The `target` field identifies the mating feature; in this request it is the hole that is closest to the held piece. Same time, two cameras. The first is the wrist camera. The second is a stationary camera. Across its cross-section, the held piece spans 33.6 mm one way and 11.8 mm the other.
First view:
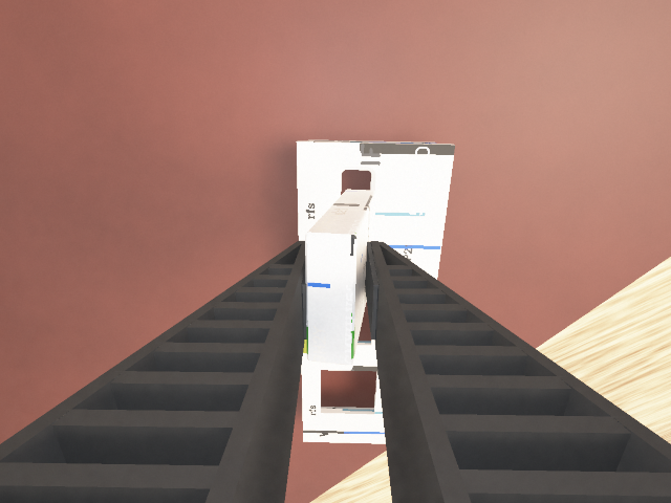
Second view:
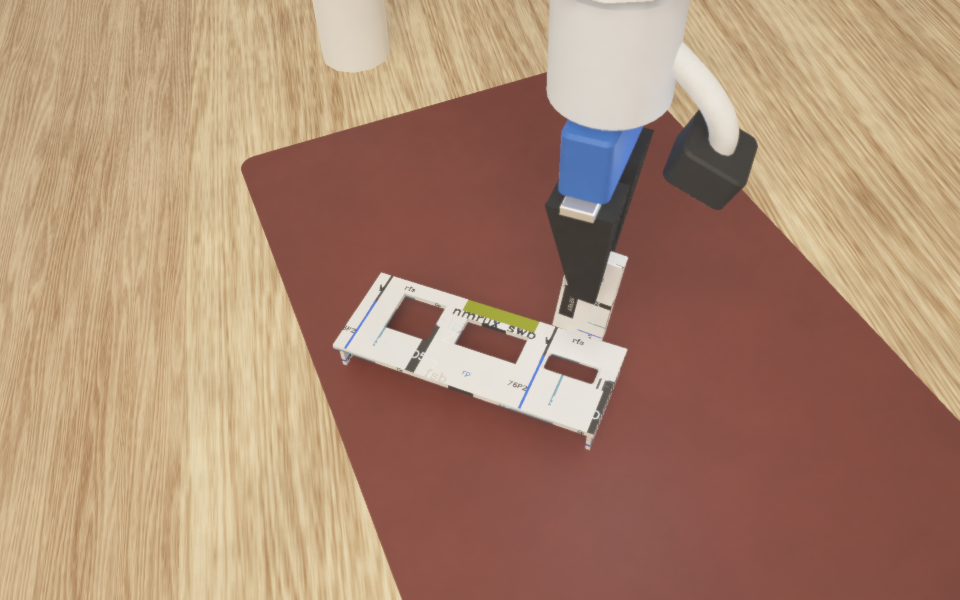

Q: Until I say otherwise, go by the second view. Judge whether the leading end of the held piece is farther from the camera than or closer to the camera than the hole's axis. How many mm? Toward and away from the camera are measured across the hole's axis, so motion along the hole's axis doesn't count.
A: closer, 1 mm
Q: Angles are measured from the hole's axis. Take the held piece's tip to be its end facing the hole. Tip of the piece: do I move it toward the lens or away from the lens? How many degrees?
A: Away from the lens, 7°
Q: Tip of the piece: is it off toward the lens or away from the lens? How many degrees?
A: Toward the lens, 7°
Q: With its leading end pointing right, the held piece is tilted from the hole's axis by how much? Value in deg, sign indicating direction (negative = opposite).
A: -7
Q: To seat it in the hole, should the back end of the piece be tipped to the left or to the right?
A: left
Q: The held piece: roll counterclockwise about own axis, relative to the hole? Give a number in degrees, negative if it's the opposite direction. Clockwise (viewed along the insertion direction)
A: +1
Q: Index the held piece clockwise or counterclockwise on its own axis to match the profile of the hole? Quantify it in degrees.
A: clockwise, 1°
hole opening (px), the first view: (355, 207)
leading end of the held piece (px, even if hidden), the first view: (359, 232)
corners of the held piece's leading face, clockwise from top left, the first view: (346, 190), (374, 191), (371, 271), (345, 269)
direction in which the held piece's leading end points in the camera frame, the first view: [0.17, -0.30, 0.94]
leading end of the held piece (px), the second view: (578, 328)
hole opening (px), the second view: (571, 366)
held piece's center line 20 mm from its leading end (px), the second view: (584, 306)
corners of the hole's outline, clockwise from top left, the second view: (550, 350), (599, 366), (593, 383), (542, 366)
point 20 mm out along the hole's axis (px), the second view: (572, 349)
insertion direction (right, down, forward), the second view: [0.03, 0.64, 0.77]
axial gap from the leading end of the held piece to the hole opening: 44 mm
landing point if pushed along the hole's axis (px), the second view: (575, 368)
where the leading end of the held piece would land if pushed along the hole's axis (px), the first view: (355, 201)
